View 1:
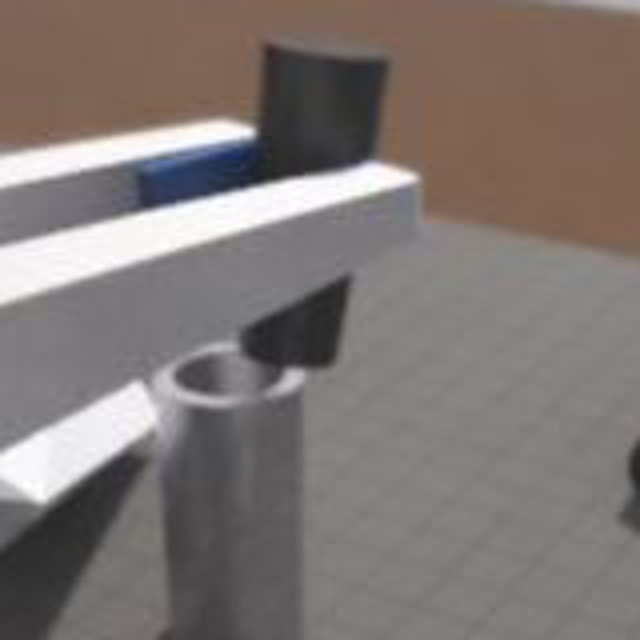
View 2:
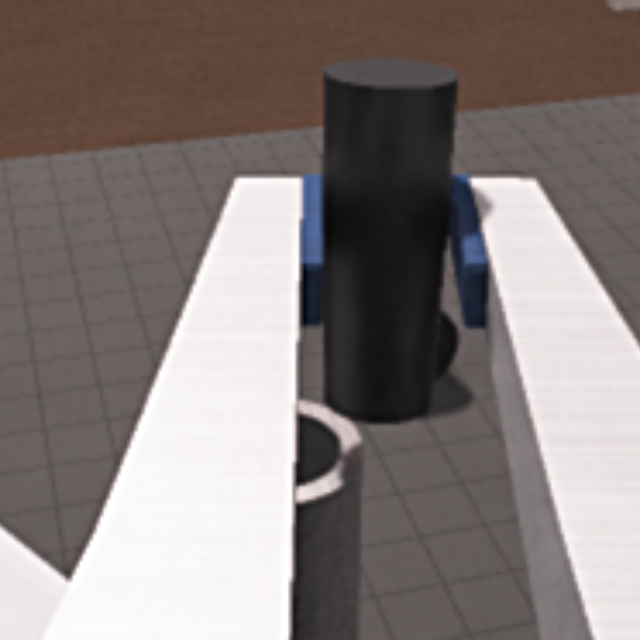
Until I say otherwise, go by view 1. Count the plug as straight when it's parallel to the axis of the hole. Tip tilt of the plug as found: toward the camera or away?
As found, the tip is tilted 5° toward the camera.
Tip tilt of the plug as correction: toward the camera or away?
As correction, the tip should be tilted 5° away from the camera.
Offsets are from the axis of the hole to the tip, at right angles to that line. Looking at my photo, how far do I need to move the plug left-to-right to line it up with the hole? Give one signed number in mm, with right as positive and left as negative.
-7 mm
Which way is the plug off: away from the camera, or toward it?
toward
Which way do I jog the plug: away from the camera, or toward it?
away
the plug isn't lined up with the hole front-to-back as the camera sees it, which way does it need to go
back, away from the camera
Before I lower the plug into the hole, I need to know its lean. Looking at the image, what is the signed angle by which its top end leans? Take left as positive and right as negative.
-8°
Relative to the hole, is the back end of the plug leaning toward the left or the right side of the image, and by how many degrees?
Toward the right side, 8 degrees
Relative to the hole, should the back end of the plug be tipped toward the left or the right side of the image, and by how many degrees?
Toward the left side, 8 degrees
